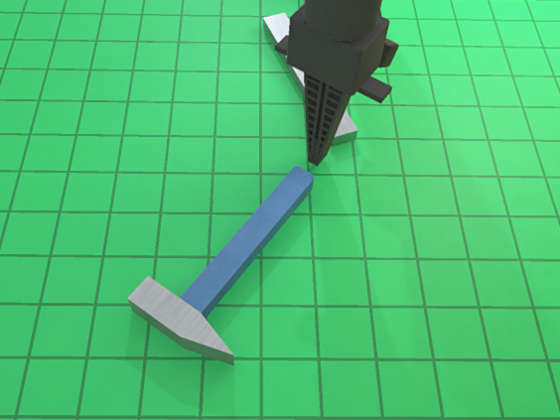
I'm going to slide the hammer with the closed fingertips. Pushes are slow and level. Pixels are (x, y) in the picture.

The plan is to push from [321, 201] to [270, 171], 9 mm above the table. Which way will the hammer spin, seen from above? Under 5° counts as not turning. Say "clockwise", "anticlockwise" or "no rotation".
anticlockwise
